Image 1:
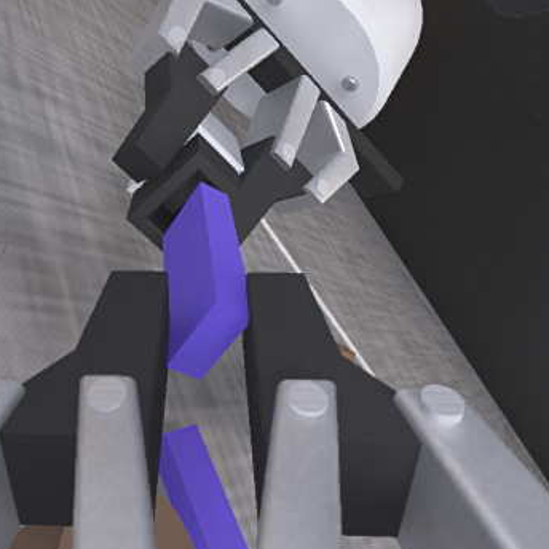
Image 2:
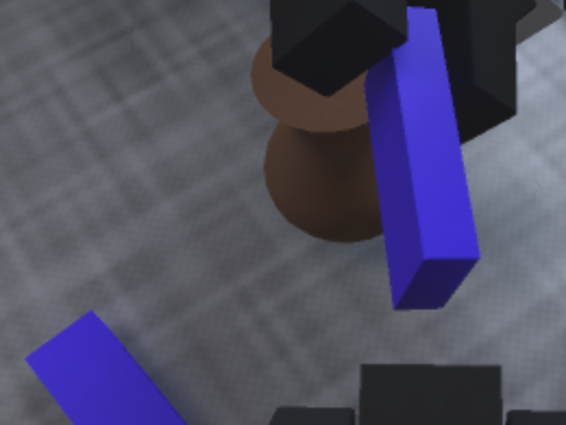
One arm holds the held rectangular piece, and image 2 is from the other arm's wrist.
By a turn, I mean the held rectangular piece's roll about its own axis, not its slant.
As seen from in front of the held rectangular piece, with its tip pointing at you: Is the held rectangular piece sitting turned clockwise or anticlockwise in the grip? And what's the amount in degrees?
Anticlockwise, 31°
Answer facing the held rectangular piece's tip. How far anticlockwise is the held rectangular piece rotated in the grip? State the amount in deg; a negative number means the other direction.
31
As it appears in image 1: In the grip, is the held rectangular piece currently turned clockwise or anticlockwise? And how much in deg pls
Clockwise, 31°
